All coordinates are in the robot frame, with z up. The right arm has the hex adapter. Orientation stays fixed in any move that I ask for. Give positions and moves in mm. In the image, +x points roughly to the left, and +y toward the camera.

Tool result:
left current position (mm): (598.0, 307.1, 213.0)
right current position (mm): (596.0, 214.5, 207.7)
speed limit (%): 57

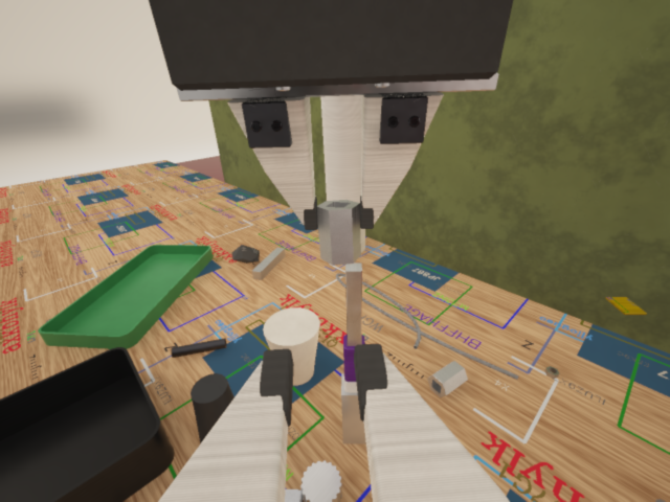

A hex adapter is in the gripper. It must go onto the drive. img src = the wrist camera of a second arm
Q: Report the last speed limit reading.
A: 57%
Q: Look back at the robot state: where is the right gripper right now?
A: (596.0, 214.5, 207.7)
